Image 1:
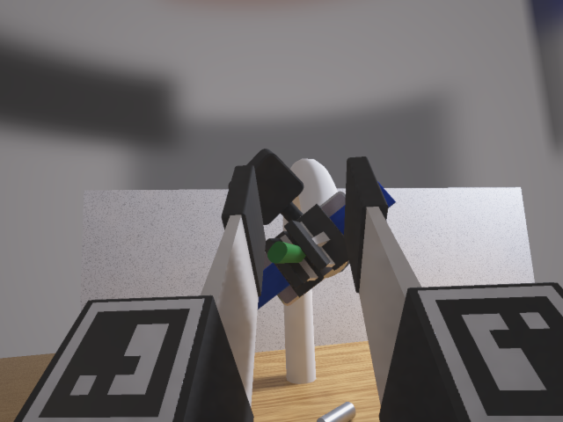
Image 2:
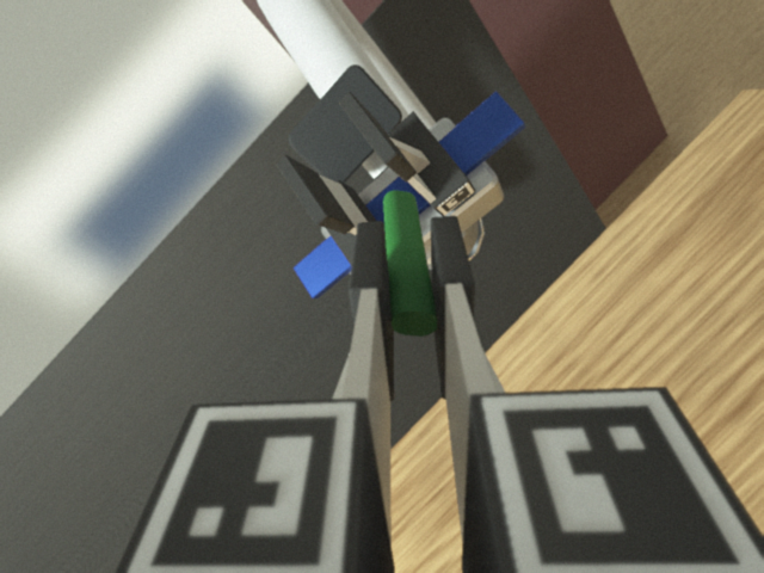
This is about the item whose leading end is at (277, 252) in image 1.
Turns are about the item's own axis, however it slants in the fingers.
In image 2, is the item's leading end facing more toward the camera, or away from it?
away

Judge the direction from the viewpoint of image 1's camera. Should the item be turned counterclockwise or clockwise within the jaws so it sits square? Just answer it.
clockwise

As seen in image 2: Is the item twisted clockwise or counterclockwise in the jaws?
clockwise

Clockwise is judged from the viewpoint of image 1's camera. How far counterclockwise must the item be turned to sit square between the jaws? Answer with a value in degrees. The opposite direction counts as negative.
-15
